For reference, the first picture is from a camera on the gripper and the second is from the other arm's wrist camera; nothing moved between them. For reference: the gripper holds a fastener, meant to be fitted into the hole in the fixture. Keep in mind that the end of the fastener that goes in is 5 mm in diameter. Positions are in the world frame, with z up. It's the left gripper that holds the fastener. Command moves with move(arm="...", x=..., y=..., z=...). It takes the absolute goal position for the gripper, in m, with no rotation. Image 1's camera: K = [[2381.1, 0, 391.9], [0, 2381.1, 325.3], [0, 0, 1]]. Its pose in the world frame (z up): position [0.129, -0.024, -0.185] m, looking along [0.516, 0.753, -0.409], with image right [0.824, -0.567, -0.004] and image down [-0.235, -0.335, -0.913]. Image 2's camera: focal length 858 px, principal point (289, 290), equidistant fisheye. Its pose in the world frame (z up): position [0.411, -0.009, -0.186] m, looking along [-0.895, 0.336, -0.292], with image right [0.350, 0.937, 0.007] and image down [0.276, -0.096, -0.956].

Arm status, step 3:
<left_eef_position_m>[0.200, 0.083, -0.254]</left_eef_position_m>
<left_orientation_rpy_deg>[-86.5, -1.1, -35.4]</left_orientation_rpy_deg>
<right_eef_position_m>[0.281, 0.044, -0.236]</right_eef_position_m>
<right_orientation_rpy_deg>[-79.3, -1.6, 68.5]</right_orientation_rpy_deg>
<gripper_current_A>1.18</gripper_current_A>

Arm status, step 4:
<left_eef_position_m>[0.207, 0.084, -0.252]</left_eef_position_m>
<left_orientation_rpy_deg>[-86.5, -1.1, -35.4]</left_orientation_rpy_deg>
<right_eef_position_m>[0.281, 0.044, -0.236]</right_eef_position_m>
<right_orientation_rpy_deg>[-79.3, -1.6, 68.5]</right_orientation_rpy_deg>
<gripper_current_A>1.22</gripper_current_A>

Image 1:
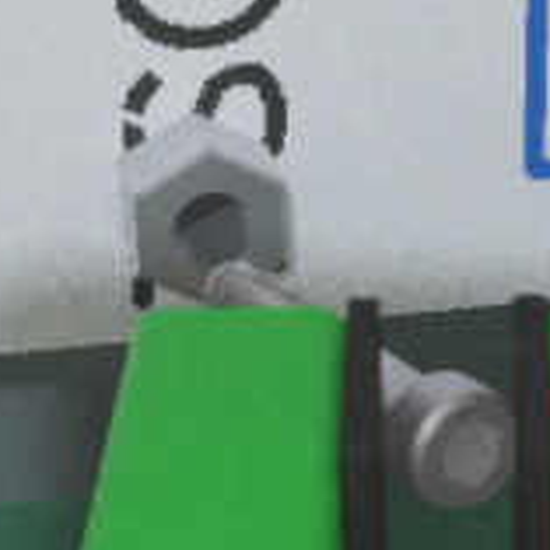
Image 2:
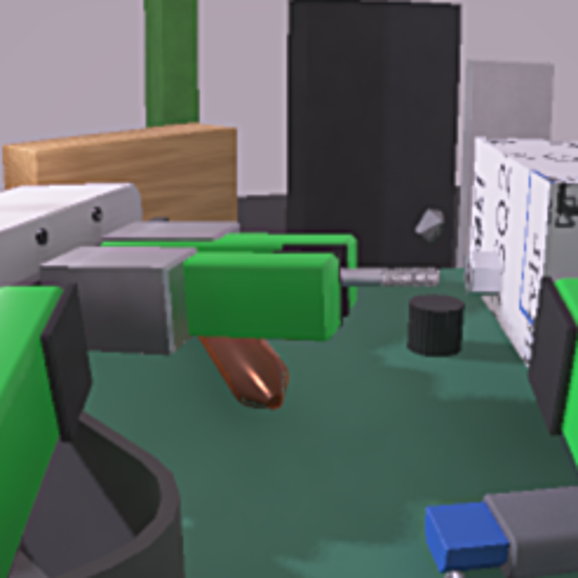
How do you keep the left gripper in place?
move(arm="left", x=0.207, y=0.084, z=-0.252)
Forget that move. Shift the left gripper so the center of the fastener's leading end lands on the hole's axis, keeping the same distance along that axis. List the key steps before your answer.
Now at [0.207, 0.084, -0.252]
Move by [0.000, 0.000, 0.001]
x: 0.207 + 0.000 = 0.207
y: 0.084 + 0.000 = 0.084
z: -0.252 + 0.001 = -0.251
Answer: move(arm="left", x=0.207, y=0.084, z=-0.251)
